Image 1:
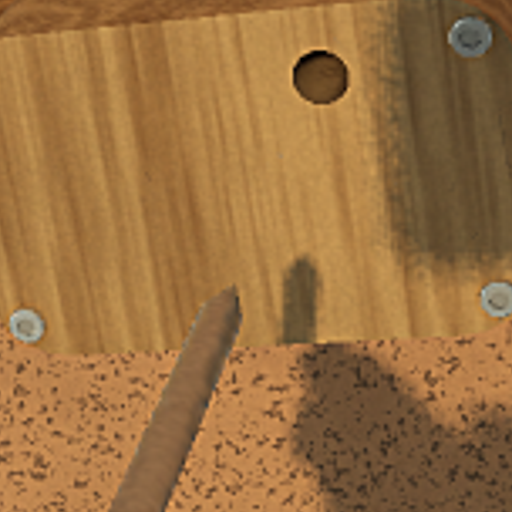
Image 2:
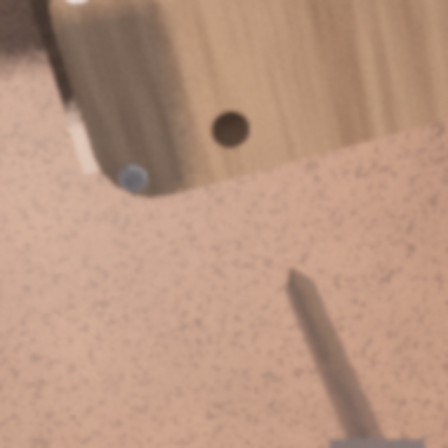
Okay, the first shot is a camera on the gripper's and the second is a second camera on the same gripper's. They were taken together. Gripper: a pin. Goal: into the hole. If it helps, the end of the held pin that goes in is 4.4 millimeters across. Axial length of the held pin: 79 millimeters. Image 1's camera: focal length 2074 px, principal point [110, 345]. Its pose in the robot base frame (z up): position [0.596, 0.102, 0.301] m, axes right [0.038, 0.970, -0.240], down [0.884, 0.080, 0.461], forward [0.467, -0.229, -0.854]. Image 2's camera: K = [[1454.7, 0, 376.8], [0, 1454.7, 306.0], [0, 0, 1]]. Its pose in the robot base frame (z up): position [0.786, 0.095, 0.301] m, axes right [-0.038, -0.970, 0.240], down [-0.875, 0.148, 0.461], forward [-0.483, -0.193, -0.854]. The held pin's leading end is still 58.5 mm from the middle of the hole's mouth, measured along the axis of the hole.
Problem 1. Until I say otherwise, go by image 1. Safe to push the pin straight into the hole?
Yes. It's lined up and straight, so guide it straight in.

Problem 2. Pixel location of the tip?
[233, 287]

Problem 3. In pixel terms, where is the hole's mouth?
[320, 77]

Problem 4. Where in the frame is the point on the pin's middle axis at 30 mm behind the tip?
[169, 435]

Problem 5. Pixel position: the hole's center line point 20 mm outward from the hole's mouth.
[294, 137]

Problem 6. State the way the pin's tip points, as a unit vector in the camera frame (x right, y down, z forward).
[0.24, -0.46, 0.85]

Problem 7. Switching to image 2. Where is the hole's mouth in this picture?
[230, 129]

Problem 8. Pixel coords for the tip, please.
[291, 269]

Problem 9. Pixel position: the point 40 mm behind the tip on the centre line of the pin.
[354, 412]

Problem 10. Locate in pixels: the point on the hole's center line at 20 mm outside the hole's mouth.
[248, 172]

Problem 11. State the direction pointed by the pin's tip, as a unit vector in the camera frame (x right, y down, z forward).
[-0.24, -0.46, 0.86]

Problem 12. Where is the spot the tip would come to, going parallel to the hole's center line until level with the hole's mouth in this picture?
[229, 125]

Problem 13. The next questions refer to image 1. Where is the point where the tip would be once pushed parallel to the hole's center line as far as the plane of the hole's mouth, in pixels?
[321, 83]
